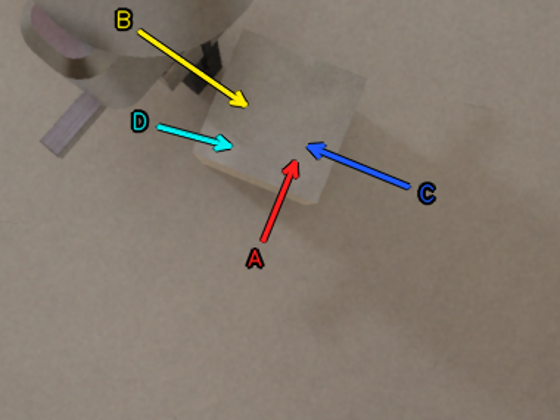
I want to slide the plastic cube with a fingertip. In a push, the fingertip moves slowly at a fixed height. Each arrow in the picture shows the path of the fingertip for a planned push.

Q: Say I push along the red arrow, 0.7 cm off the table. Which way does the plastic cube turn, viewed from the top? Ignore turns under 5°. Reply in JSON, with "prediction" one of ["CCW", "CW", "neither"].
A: {"prediction": "CCW"}
